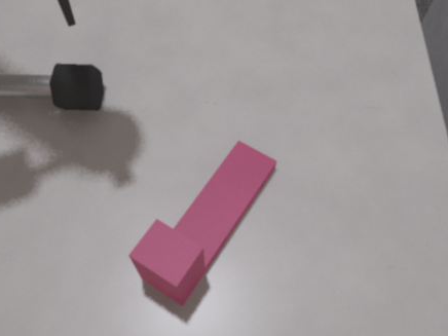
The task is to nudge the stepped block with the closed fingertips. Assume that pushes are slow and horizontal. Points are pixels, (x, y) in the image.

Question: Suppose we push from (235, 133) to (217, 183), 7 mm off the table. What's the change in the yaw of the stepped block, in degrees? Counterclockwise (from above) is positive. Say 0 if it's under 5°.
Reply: -8
